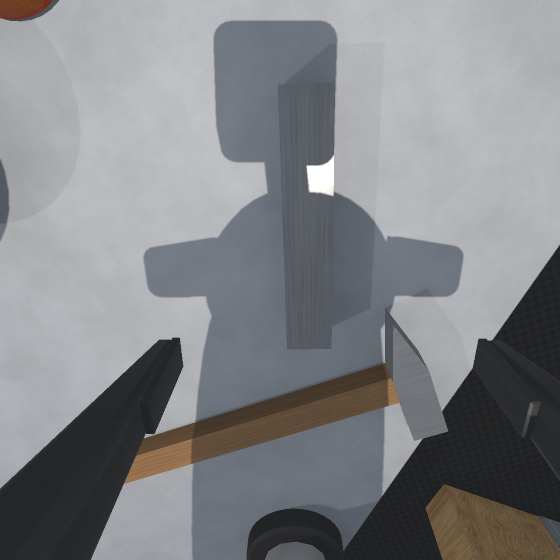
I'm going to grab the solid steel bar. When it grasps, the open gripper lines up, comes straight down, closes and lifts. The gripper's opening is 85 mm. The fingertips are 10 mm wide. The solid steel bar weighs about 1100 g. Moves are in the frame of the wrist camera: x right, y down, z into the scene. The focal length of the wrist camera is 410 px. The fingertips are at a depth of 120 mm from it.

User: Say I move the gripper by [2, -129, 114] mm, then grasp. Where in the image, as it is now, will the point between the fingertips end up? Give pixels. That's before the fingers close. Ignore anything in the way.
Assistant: [307, 89]

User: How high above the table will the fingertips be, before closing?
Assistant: 12 mm

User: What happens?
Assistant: It swings in the fingers, since they grip too far from its center of mass.
